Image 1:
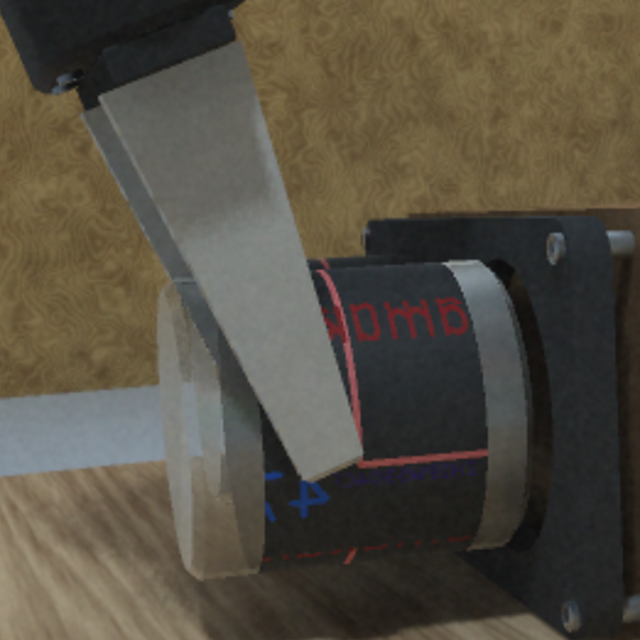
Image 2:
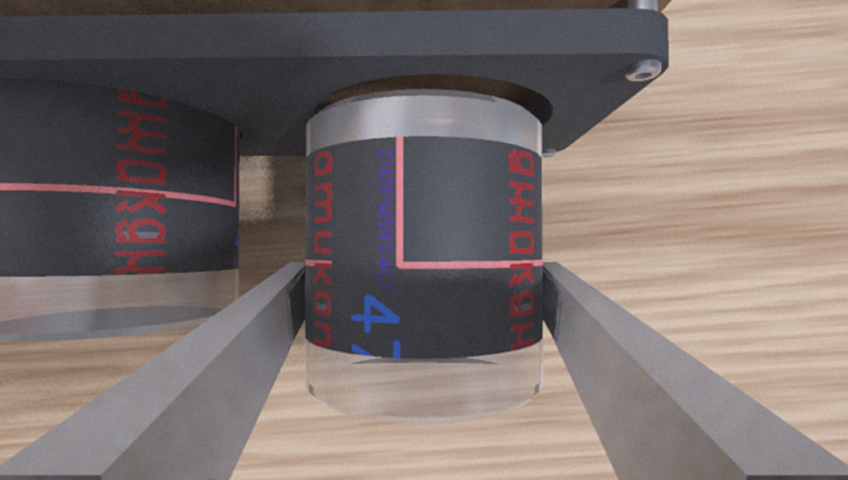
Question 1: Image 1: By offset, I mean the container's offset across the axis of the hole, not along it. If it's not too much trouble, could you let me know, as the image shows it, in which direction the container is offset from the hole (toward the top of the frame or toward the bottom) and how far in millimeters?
Toward the top of the frame, 1 mm

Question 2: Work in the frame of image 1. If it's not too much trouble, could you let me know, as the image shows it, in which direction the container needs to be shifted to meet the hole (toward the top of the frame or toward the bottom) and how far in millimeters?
Toward the bottom of the frame, 1 mm

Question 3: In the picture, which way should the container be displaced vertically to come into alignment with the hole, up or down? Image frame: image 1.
Down

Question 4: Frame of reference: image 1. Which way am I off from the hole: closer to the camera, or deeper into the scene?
Deeper into the scene.

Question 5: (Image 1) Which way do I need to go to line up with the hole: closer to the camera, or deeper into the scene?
Closer to the camera.
